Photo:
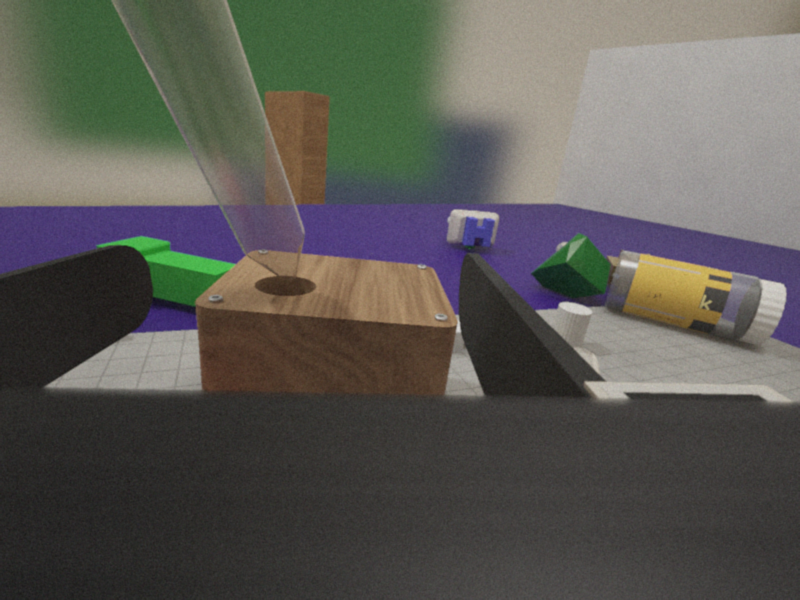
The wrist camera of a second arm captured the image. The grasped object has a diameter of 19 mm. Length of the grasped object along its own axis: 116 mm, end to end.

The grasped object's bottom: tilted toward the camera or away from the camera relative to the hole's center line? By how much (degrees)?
28 degrees away
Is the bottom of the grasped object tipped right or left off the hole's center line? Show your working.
Bottom at (289, 276)
50 mm back along its center line: (230, 137)
If it were straight, that would be at (292, 113)
The difference has a component of 57.4 px left
At about 4.0 px/mm, that's 57.4 / 4.0 = 14.4 mm
Its rear end leans asin(14.4 / 50) = 17° that way, so its bottom points right
=> right
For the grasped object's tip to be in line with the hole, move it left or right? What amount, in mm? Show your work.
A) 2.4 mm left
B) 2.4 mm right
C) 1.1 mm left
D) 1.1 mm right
Bottom at (289, 276), hole at (286, 285)
Gap along the axis ≈ 3.8 mm
Pushed straight in, it lands at (289, 286)
Its miss has a component of 3.3 px right
Scale that way ≈ 3.05 px/mm
Offset = 3.3 / 3.05 = 1.1 mm
=> C
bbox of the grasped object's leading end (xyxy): [282, 271, 296, 281]
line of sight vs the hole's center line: 70 degrees
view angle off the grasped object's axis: 45 degrees
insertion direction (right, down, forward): [-0.11, 0.93, 0.36]
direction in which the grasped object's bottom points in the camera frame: [0.07, 0.62, 0.78]
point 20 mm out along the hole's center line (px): (286, 227)
